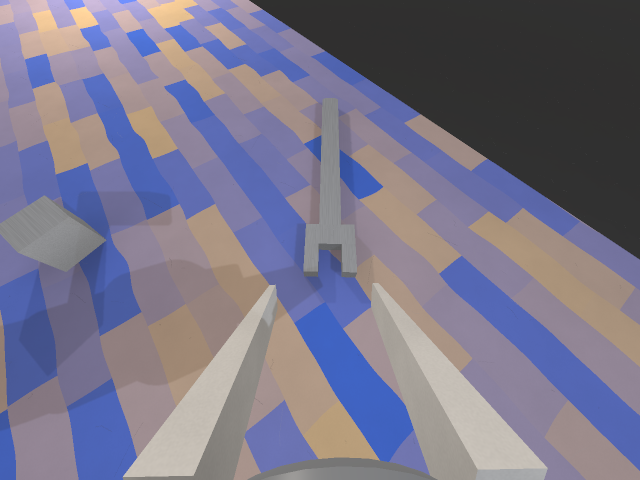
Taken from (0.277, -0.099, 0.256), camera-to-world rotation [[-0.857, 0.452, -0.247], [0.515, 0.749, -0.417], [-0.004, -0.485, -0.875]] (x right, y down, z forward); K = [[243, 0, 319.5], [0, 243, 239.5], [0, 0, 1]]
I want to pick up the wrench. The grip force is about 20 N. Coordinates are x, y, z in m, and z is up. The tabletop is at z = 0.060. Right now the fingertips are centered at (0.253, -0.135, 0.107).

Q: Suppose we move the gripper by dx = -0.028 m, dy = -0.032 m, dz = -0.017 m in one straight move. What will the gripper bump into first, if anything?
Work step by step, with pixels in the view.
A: Path of the gripper's tip: (324, 295) to (333, 248)
Height above the table: 0.047 m to 0.030 m
Nothing is in the way.
Answer: Nothing

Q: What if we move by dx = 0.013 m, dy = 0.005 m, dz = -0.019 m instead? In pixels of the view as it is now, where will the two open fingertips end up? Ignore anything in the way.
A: (266, 320) and (354, 319)

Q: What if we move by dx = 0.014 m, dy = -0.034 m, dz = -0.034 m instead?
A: (248, 281) and (323, 279)

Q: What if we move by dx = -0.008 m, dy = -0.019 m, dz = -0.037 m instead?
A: (282, 284) and (356, 283)

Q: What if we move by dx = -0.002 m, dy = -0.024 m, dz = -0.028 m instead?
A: (271, 279) and (347, 278)

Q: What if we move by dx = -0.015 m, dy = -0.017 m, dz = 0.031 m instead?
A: (278, 240) and (384, 238)

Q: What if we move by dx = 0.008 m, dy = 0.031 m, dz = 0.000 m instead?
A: (287, 350) and (392, 348)

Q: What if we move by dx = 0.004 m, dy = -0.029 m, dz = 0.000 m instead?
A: (252, 261) and (340, 260)

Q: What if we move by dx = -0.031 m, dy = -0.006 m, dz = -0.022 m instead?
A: (316, 276) and (395, 275)
